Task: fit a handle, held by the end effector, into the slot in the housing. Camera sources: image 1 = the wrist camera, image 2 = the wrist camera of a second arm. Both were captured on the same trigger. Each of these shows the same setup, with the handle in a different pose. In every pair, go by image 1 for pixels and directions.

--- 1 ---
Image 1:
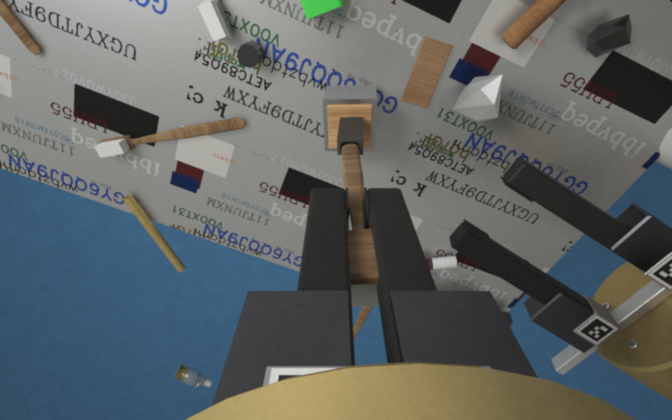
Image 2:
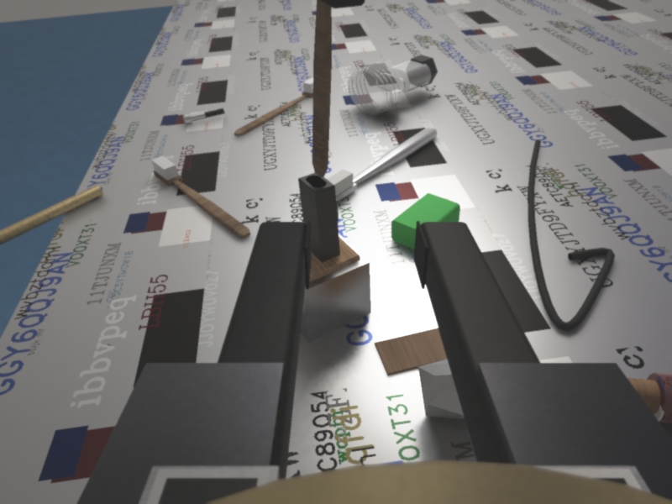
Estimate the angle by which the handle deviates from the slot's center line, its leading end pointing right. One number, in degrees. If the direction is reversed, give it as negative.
-3.1

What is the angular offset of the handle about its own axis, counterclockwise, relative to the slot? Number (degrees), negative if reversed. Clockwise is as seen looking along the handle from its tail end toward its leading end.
+2.7

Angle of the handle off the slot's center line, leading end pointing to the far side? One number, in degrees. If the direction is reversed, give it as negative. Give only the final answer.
+5.2

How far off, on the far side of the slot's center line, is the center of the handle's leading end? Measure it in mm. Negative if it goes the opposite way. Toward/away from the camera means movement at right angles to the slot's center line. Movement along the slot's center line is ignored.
-2.1

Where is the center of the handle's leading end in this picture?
(349, 145)

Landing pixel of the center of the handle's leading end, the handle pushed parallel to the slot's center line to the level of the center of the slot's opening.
(350, 143)

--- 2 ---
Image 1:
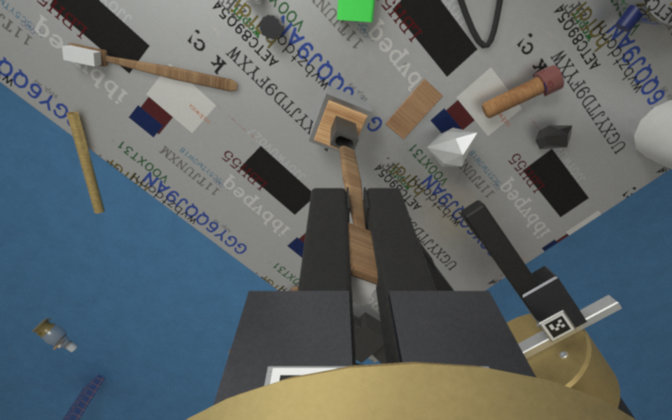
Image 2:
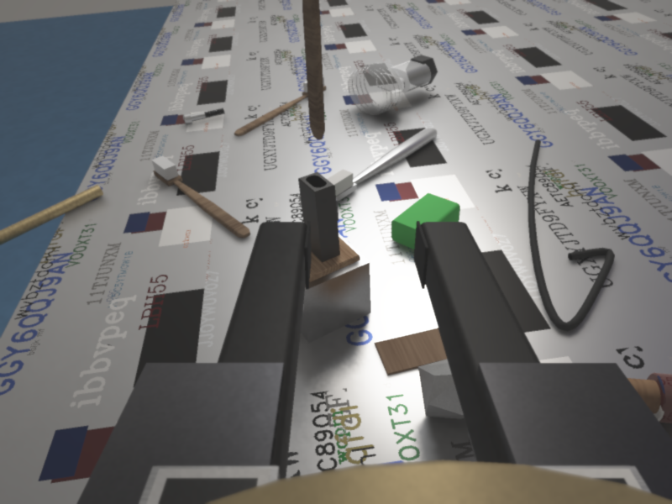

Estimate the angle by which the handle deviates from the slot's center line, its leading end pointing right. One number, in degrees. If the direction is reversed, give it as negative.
-1.5

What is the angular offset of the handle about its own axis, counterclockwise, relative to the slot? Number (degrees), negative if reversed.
-2.9

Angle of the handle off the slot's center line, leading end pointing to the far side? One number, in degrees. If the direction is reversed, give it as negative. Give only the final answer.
+1.5

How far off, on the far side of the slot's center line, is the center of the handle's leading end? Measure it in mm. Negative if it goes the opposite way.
-2.5

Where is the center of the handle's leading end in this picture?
(346, 148)

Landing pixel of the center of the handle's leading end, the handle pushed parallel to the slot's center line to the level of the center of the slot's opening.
(346, 138)

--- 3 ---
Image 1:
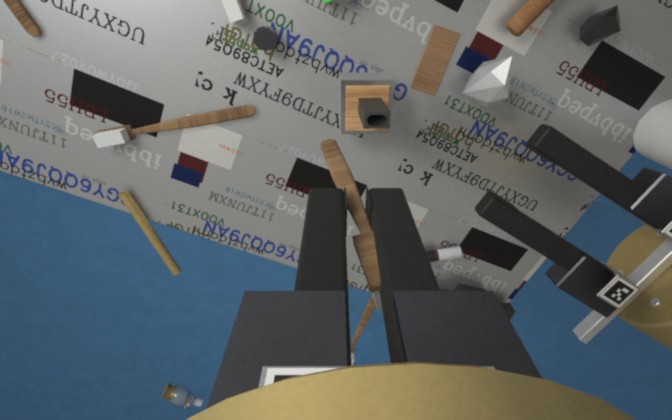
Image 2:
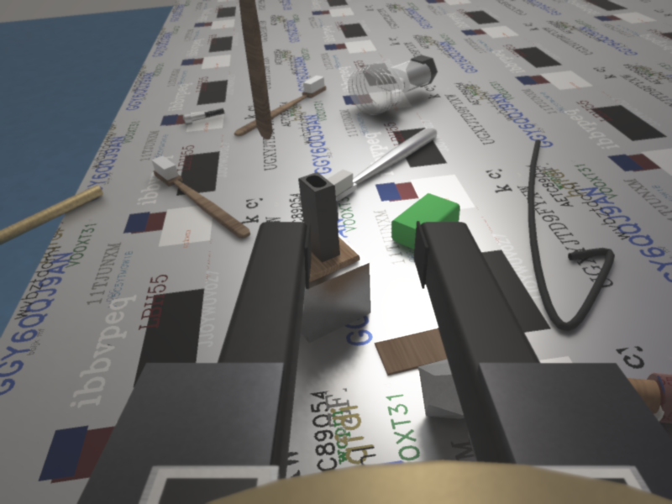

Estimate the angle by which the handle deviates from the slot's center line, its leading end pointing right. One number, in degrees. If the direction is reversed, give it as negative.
-6.7

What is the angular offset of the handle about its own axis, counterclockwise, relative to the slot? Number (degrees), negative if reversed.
+11.5

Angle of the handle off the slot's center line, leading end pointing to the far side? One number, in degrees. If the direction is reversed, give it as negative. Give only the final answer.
-3.7

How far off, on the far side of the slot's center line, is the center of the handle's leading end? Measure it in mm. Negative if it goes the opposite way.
+0.3

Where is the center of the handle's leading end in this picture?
(327, 141)

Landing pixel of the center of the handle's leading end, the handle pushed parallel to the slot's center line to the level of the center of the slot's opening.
(326, 135)
